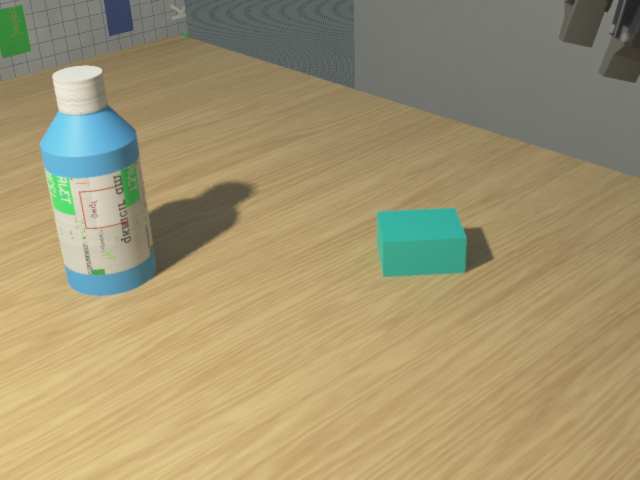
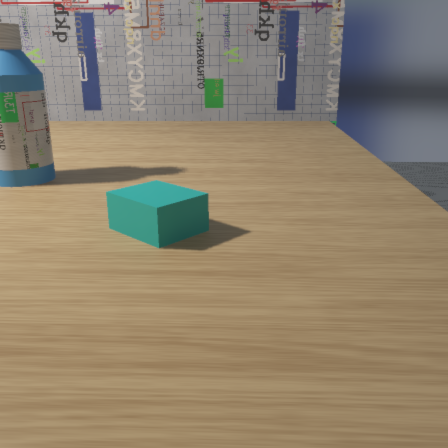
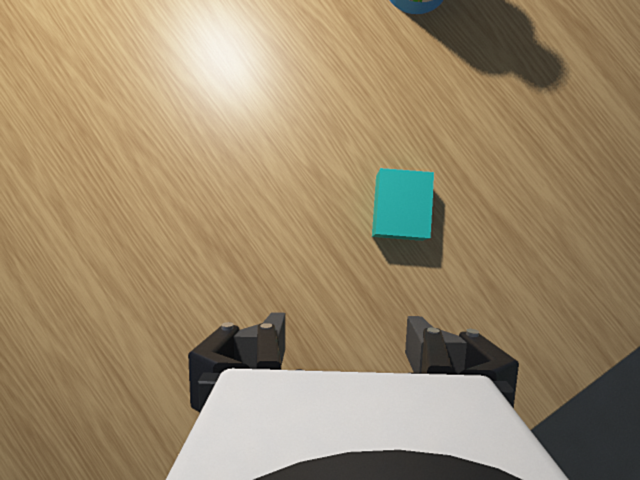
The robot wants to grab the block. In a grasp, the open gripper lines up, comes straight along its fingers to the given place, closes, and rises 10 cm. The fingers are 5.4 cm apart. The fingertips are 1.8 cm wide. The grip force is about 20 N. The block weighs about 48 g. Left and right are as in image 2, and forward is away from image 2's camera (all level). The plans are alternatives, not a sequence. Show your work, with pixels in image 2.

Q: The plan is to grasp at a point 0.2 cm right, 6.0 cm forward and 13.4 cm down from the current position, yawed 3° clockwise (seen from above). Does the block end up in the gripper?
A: Open fingertips: (170, 248) and (235, 223)
Their height above the table: 0.7 cm
Way in: clear.
Between the pads: nothing. They close 1.0 cm to the side of it.
Answer: No

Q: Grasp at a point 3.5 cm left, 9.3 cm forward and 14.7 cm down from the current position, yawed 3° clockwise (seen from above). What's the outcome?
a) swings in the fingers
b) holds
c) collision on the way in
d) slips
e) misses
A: Open fingertips: (117, 247) and (182, 226)
Their height above the table: -0.6 cm
Way in: a finger hits the table at (126, 244).
Answer: c

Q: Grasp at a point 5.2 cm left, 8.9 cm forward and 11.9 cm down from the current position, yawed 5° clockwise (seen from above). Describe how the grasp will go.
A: Open fingertips: (83, 206) and (156, 189)
Their height above the table: 2.2 cm
Way in: a finger hits the block at (166, 188).
Answer: A finger hits the block on the way in.

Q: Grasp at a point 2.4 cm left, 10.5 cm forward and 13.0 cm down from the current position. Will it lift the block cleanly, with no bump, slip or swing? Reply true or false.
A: Open fingertips: (138, 215) and (196, 196)
Their height above the table: 1.2 cm
Way in: a finger hits the block at (149, 199).
Answer: false
